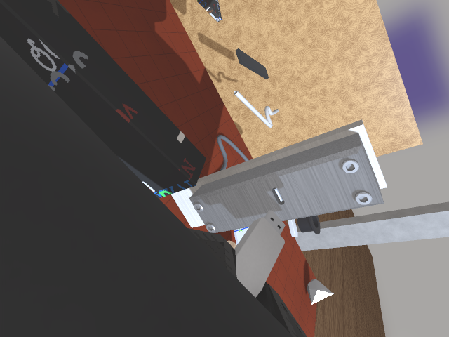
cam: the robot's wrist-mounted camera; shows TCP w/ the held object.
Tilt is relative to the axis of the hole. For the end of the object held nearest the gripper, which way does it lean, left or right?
left
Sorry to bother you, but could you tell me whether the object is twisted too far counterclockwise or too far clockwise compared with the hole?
Counterclockwise
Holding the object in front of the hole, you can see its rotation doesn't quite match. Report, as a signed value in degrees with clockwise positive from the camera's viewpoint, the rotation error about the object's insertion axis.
-19 degrees
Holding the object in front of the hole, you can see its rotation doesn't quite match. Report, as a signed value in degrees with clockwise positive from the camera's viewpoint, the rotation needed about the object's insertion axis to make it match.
+19 degrees
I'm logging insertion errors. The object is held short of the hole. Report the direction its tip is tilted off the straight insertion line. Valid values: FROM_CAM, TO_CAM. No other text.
TO_CAM
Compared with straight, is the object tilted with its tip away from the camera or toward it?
It's tilted with its tip toward the camera.
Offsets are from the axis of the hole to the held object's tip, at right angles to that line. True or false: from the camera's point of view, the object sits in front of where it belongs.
True
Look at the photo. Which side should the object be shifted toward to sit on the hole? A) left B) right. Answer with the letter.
A
